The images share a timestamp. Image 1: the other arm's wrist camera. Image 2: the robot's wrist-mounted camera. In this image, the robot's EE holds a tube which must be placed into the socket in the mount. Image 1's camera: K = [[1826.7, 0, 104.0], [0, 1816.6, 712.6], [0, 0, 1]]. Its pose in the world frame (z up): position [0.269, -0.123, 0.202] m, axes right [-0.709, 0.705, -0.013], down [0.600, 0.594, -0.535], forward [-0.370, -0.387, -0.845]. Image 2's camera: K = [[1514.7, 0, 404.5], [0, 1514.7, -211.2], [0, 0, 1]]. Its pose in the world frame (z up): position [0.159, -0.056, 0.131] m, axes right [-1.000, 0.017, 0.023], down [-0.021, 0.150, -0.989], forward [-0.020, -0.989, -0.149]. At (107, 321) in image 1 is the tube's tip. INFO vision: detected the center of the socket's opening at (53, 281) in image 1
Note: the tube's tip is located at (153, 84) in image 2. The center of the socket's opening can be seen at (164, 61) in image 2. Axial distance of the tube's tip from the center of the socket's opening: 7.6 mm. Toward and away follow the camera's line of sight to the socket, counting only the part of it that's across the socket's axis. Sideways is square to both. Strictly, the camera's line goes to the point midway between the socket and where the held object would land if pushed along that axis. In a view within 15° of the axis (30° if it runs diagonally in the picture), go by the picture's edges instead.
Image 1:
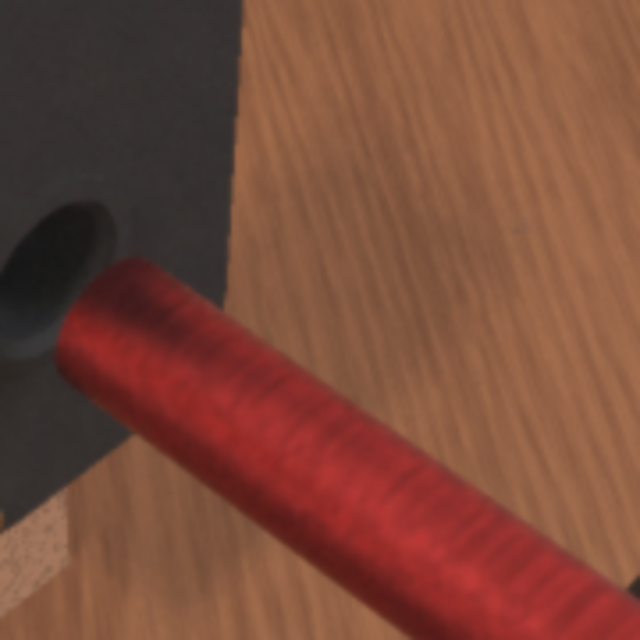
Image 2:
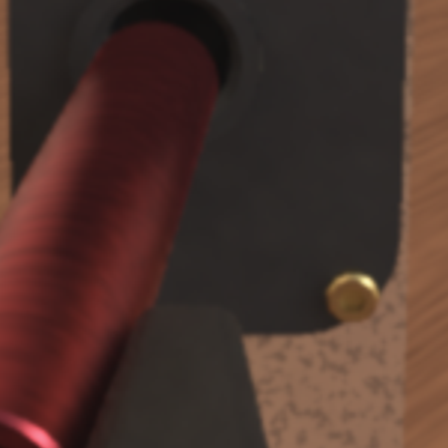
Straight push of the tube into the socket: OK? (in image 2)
Yes. It's lined up and straight, so slide it straight in.
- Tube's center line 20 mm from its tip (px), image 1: (263, 433)
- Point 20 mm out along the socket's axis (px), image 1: (203, 389)
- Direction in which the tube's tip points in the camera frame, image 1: [-0.71, -0.59, 0.39]
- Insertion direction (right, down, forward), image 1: [-0.71, -0.59, 0.39]
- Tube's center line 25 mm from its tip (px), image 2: (112, 178)
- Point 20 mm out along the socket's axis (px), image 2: (136, 127)
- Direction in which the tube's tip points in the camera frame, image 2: [-0.02, -0.15, 0.99]
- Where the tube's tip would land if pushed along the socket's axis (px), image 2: (163, 61)
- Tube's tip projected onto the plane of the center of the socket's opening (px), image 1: (52, 281)
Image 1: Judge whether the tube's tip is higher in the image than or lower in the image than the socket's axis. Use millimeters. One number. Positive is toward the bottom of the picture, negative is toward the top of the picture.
+0.1
